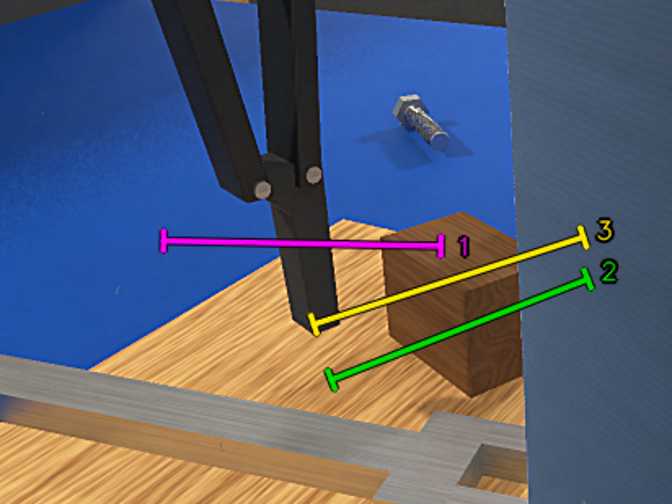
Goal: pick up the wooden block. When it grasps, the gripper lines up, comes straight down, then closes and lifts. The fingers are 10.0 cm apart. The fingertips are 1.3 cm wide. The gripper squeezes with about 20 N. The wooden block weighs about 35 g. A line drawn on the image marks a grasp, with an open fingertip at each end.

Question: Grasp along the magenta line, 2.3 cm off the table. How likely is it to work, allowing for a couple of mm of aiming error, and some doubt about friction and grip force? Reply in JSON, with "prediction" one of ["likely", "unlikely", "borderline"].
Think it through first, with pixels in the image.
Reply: Open fingertips: [163, 240] and [440, 246]
Way in: a finger hits the wooden block at [462, 217].
Answer: {"prediction": "unlikely"}
